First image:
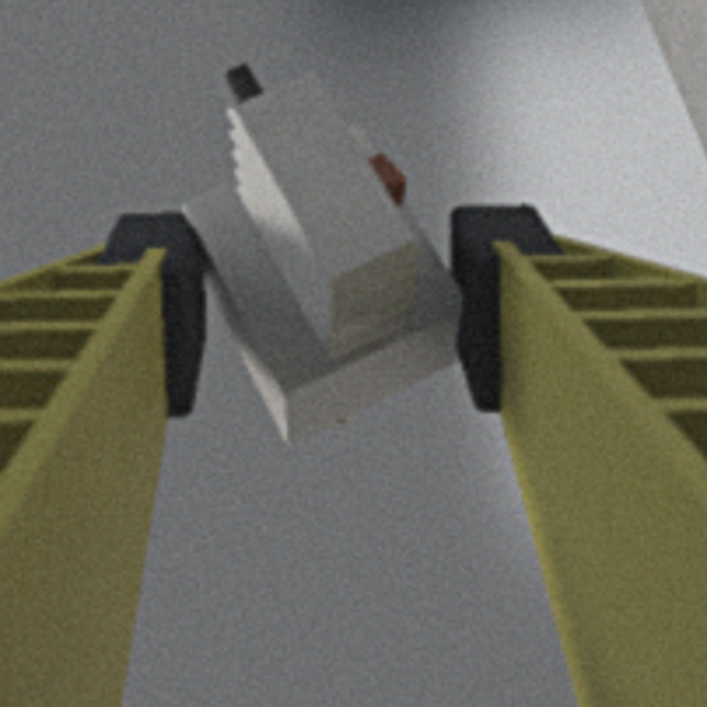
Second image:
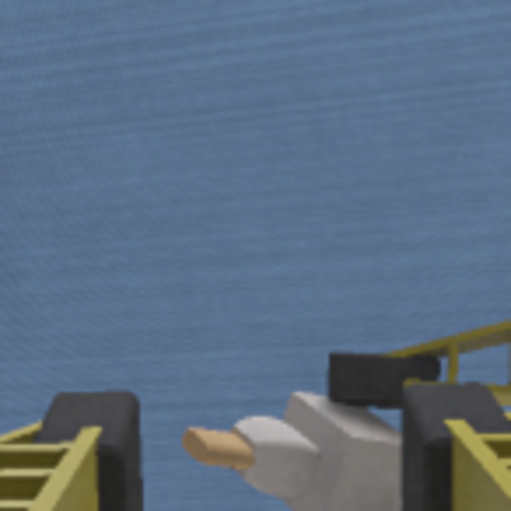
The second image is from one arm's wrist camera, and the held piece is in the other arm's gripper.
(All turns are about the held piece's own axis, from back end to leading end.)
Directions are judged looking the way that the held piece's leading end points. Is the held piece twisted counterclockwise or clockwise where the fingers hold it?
Counterclockwise

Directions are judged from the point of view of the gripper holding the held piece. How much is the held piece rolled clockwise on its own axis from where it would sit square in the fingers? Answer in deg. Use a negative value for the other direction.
-26

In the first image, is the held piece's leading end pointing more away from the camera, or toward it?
Away
